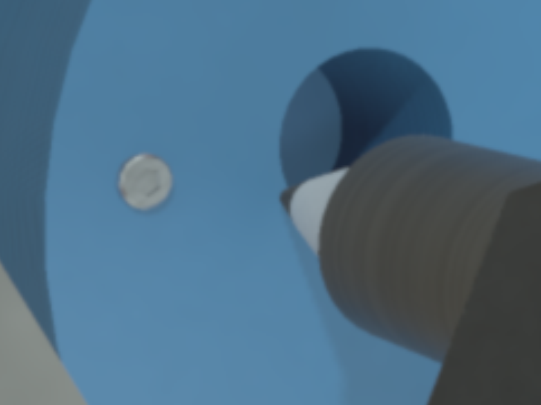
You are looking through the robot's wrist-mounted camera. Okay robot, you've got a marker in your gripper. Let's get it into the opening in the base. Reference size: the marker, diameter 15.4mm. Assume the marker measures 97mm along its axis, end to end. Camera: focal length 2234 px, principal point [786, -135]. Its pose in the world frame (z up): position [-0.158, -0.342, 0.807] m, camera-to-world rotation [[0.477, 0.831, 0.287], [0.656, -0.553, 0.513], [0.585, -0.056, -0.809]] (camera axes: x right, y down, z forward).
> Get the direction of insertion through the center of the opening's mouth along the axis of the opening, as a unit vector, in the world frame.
[0.00, 0.00, -1.00]

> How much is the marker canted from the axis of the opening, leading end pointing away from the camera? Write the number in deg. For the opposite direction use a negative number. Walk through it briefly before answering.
Leading end at [288, 197]
30 mm back along its center line: [455, 250]
If it were straight, that would be at [454, 223]
The difference has a component of 5.3 px away from the camera
At about 12.25 px/mm, that's 5.3 / 12.25 = 0.4 mm
Its back end leans asin(0.4 / 30) = 1° that way, so its leading end points toward the camera
So: -1

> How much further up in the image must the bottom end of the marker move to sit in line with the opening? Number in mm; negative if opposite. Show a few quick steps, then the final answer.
Leading end at [288, 197], opening at [368, 142]
Gap along the axis ≈ 1.9 mm
Pushed straight in, it lands at [278, 196]
Its miss has a component of 64.5 px down in the image
Scale that way ≈ 11.87 px/mm
Offset = 64.5 / 11.87 = 5.4 mm
So: 5.4

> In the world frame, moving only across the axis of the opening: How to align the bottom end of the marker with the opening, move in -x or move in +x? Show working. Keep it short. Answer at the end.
Move down in the image ≈ -5.4 mm, along [0.71, -0.71, 0.00]
Move away from the camera ≈ 7.4 mm, along [0.71, 0.71, 0.00]
x: -5.4 × 0.71 + 7.4 × 0.71 = 1.4 mm
So: +x

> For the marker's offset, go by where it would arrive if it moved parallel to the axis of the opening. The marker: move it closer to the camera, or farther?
Farther

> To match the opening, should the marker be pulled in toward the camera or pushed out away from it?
Pushed out

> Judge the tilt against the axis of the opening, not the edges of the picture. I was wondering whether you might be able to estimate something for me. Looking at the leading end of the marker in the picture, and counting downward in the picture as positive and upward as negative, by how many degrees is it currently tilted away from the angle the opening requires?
-4°

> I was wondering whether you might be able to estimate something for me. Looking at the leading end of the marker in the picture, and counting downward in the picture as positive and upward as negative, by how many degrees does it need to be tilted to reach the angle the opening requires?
+4°

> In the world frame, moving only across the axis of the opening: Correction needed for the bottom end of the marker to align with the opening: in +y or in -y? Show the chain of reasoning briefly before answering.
Move down in the image ≈ -5.4 mm, along [0.71, -0.71, 0.00]
Move away from the camera ≈ 7.4 mm, along [0.71, 0.71, 0.00]
y: -5.4 × -0.71 + 7.4 × 0.71 = 9.1 mm
So: +y

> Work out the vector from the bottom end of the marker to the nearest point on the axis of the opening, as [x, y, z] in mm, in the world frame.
[1.4, 9.1, 0.0]
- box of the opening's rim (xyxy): [279, 47, 453, 237]
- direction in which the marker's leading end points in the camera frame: [-0.59, -0.01, 0.81]
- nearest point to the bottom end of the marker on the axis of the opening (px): [378, 143]
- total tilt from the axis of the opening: 4 degrees
